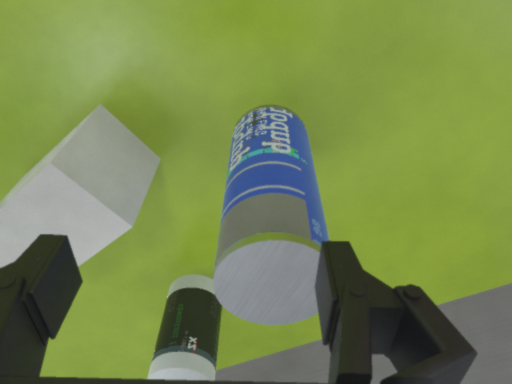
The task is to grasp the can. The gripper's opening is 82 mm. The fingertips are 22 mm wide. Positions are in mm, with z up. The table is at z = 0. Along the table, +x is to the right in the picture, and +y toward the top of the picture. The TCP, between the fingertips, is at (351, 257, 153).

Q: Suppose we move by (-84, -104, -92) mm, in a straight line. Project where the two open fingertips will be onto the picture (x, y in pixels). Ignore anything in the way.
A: (46, 270) and (165, 272)

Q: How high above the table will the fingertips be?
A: 60 mm

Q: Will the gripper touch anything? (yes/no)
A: yes
